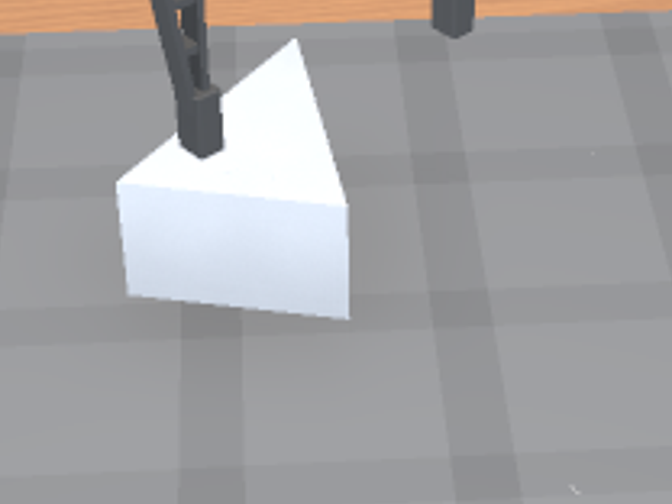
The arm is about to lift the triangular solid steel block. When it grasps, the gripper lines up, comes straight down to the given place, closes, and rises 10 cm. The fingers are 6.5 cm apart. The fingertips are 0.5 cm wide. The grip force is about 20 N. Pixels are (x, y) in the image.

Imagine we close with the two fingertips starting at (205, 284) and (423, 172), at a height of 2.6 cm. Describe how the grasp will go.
It slips out of the fingers as they lift.
